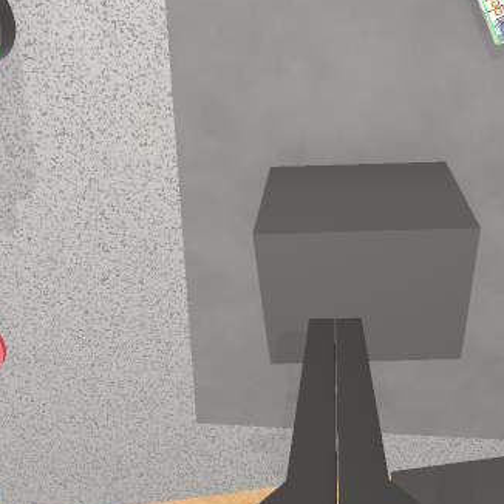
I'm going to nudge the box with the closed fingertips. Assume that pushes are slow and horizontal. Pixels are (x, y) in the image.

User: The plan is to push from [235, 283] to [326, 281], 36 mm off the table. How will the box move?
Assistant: It slides, and turns counterclockwise by about 15° (seen from above).
